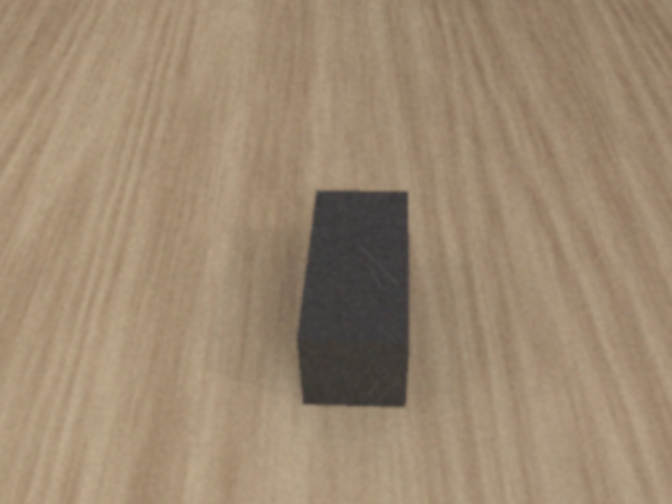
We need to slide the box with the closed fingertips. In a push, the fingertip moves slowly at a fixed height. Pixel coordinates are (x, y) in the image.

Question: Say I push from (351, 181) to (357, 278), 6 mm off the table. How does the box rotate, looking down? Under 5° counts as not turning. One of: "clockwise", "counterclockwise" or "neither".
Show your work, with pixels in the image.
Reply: In the image, it goes mostly down.
The center of mass is at (358, 292). Projected to the push's height, it's at (358, 312).
The push's line passes through the center of mass.
Pushing down, through the center of mass, slides it with almost no turn.
Answer: neither
